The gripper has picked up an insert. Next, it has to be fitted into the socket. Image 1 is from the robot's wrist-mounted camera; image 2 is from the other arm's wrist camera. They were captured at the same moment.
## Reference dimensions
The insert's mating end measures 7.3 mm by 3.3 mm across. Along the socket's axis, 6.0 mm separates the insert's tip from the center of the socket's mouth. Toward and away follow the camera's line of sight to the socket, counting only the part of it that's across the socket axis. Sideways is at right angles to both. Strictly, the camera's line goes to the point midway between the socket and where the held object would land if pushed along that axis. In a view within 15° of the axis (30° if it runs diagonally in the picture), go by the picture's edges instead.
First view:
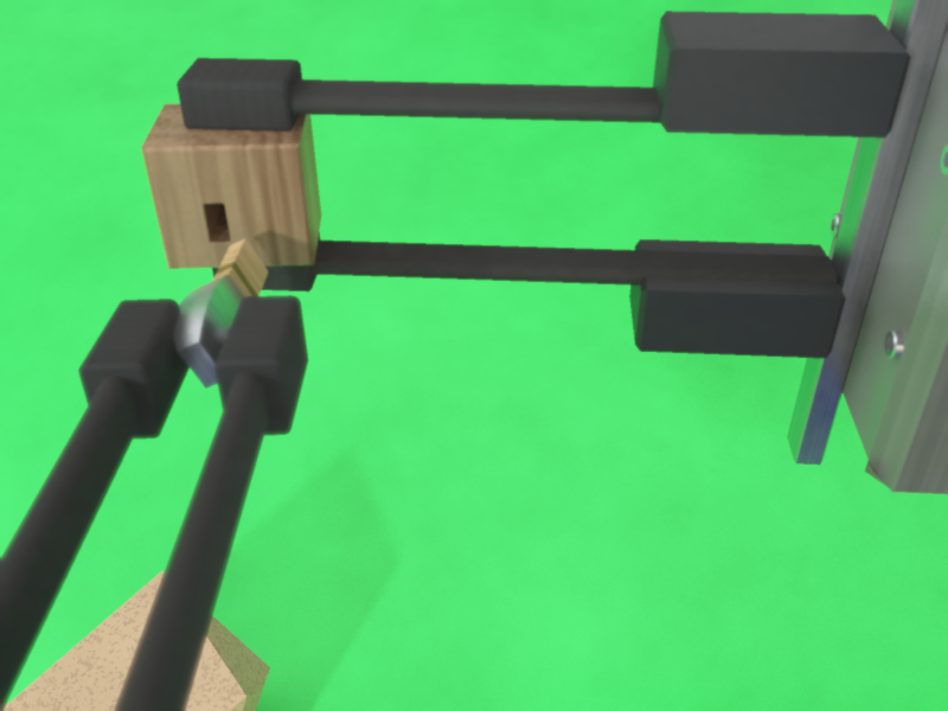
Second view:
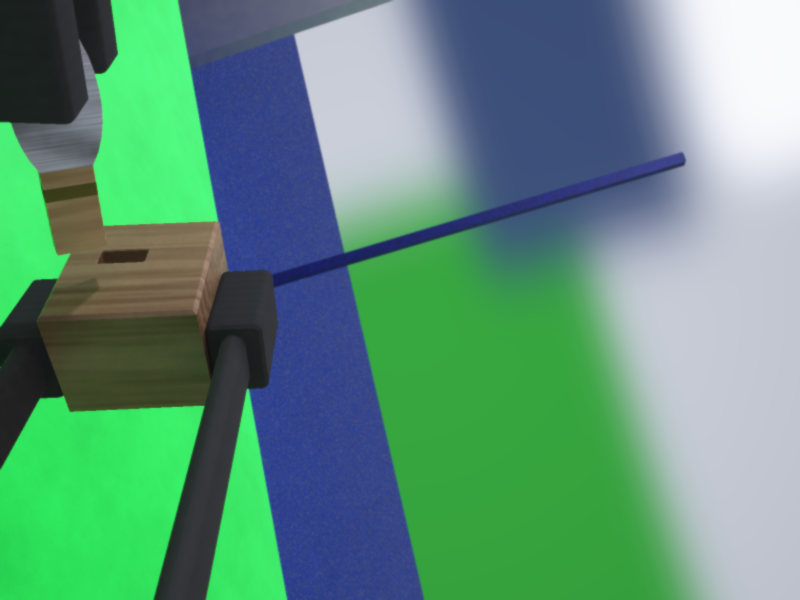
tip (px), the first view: (249, 258)
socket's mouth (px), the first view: (217, 223)
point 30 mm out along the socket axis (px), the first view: (184, 320)
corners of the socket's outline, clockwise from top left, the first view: (202, 204), (224, 203), (231, 242), (210, 243)
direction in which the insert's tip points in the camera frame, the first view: [0.00, -0.54, 0.84]
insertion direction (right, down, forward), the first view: [-0.05, -0.59, 0.80]
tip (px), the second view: (80, 246)
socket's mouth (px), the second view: (122, 256)
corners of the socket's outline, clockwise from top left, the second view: (101, 250), (148, 248), (144, 261), (96, 263)
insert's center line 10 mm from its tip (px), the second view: (69, 187)
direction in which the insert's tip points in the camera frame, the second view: [-0.05, 0.83, 0.56]
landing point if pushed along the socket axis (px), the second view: (90, 277)
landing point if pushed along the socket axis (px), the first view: (254, 241)
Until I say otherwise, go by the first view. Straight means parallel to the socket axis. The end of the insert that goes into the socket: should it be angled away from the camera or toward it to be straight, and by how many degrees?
Toward the camera, 3°
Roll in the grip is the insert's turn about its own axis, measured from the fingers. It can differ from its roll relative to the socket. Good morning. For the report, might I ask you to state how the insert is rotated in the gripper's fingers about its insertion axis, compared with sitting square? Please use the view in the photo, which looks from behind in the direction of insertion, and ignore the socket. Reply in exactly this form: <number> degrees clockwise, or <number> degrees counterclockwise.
24 degrees counterclockwise
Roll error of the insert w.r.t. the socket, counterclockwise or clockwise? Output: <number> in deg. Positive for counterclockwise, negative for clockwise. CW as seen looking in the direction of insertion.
+25
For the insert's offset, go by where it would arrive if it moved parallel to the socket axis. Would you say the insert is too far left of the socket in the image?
No
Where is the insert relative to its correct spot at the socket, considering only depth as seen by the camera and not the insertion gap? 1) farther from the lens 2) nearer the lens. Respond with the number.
1
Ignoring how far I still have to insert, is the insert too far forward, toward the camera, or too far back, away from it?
It's too far back.
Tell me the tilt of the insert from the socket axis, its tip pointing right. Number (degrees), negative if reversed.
+4
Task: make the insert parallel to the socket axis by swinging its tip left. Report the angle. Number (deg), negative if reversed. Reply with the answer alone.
+4
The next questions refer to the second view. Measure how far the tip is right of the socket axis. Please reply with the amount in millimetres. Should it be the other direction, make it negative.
-5.7
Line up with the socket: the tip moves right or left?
right
